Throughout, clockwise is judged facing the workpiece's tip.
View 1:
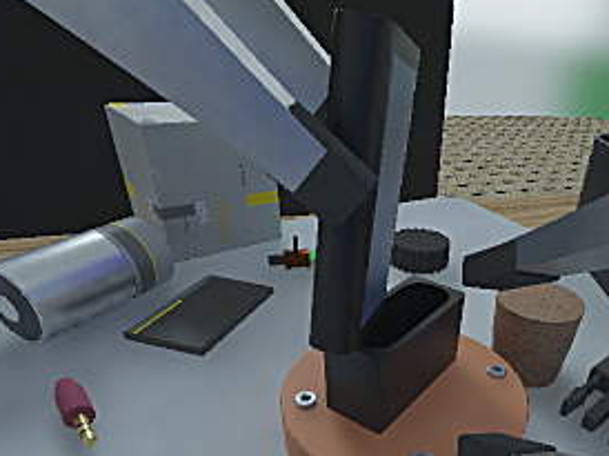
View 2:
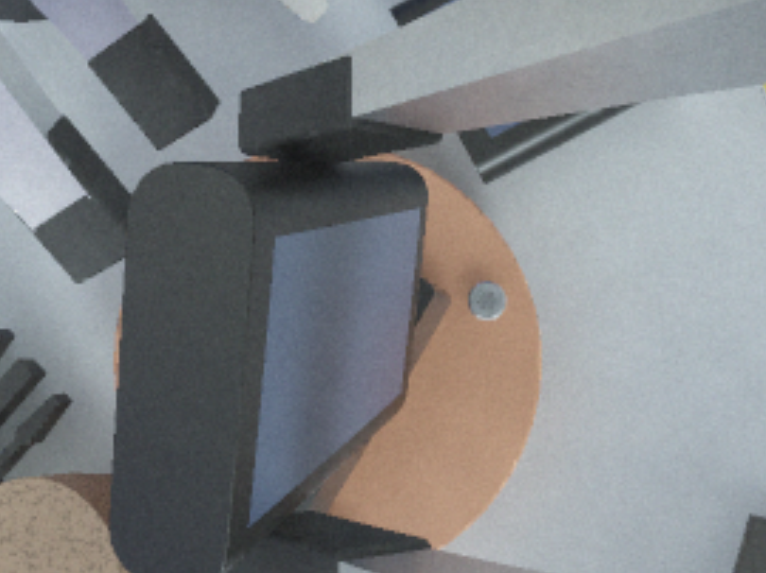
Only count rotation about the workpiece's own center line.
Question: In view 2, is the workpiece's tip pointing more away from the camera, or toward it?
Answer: Away
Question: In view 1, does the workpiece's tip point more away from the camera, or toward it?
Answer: Away
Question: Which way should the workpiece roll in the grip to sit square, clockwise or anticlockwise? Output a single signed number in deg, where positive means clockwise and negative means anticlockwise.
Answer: +7.2
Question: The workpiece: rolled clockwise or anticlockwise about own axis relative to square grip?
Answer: Anticlockwise
